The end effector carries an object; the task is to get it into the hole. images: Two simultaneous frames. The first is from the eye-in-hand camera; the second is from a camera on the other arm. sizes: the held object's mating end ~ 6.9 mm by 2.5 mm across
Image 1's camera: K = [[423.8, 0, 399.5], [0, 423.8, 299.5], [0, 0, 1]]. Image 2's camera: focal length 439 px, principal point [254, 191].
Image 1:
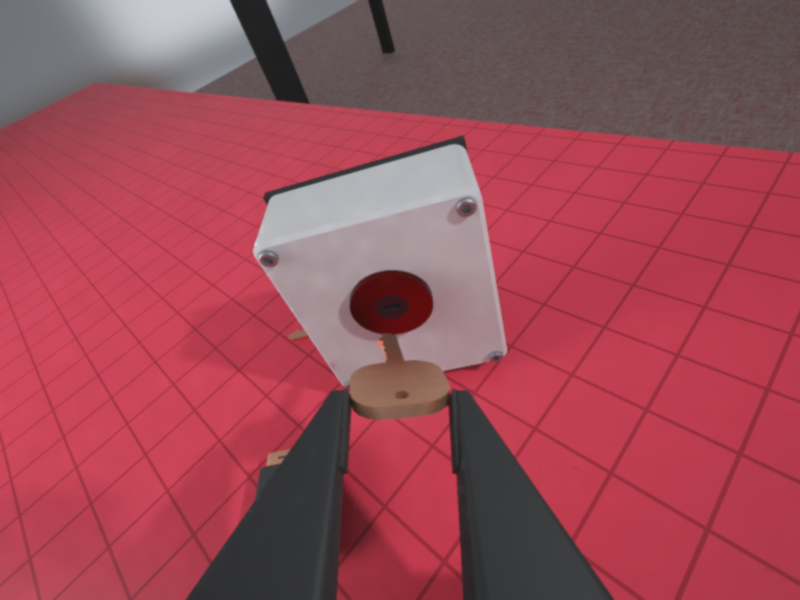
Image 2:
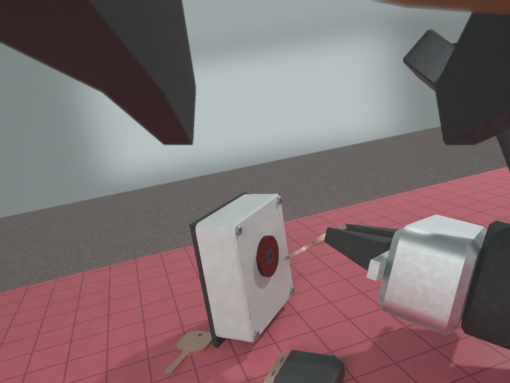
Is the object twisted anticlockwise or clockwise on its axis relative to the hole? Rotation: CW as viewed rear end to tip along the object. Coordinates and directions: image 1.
Clockwise
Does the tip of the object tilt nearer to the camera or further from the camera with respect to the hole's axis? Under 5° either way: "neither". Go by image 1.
Further
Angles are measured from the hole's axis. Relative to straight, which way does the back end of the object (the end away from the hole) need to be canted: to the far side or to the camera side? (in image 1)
Far side
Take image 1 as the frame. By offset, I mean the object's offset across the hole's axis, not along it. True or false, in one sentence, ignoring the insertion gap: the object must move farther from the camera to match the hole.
False, it must not move farther from the camera.
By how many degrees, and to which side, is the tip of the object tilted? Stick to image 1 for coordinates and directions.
4.8° to the left
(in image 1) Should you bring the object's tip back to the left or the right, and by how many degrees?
The right, 4.8°
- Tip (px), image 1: [385, 336]
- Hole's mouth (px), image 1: [391, 307]
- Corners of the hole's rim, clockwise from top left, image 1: [381, 307], [399, 303], [401, 308], [383, 312]
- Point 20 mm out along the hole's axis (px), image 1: [393, 349]
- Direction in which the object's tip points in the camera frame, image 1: [-0.12, -0.26, 0.96]
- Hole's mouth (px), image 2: [270, 256]
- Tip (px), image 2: [284, 259]
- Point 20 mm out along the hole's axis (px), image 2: [294, 257]
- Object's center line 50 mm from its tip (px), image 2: [342, 227]
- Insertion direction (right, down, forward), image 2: [-0.88, 0.02, 0.48]
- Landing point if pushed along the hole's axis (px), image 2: [268, 258]
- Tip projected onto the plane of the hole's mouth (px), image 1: [385, 310]
